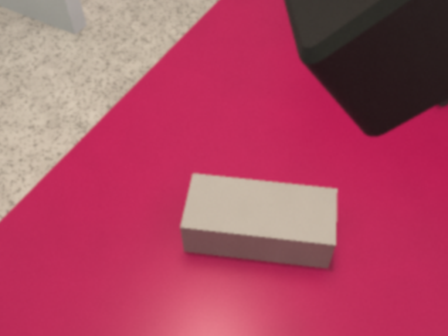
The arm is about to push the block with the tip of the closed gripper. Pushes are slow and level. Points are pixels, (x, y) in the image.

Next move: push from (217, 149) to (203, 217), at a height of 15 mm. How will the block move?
It slides, and turns counterclockwise by about 25° (seen from above).

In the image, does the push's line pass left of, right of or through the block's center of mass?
Left of it

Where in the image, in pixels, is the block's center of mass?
(259, 220)

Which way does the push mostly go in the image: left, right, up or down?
down
